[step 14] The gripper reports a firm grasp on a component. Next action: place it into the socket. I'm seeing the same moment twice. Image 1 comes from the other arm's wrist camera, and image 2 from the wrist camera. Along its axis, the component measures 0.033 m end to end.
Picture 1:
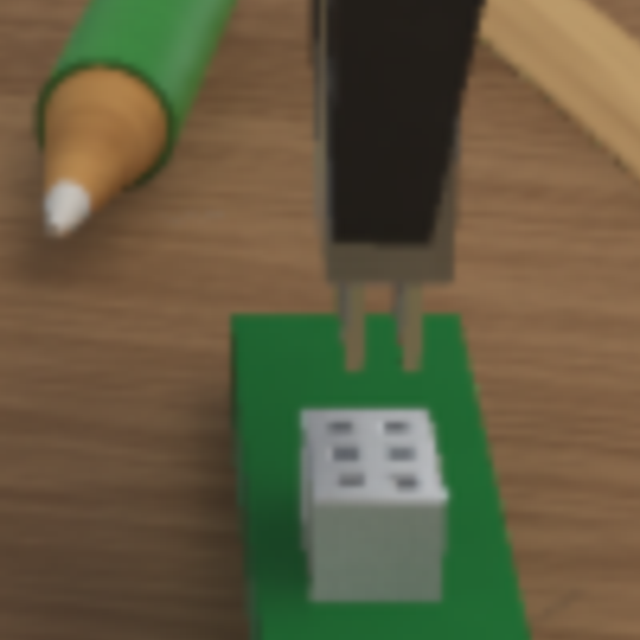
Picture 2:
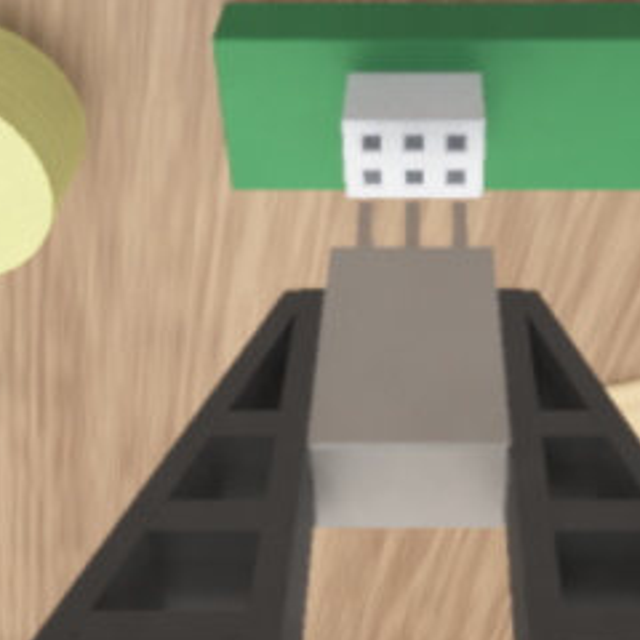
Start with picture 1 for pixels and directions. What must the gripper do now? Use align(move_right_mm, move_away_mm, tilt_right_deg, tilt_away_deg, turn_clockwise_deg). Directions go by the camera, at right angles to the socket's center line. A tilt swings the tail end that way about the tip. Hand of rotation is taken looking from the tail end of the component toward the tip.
align(0.0, 0.0, 0, 0, 0)
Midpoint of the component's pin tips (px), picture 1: (377, 341)
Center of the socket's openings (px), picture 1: (373, 452)
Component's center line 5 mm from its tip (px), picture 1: (379, 292)
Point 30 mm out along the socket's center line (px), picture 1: (385, 155)
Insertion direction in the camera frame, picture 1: [0.01, 0.91, 0.41]
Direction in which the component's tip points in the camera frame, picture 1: [0.01, 0.91, 0.41]
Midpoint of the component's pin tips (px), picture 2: (412, 223)
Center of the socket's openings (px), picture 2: (413, 161)
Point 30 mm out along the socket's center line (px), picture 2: (411, 351)
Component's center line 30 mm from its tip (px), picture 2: (409, 454)
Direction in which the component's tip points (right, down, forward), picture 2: [0.00, -0.54, 0.84]
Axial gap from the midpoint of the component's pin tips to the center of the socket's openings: 12 mm
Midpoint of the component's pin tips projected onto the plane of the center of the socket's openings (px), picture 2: (413, 161)
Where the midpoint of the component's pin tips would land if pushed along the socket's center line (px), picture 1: (373, 452)
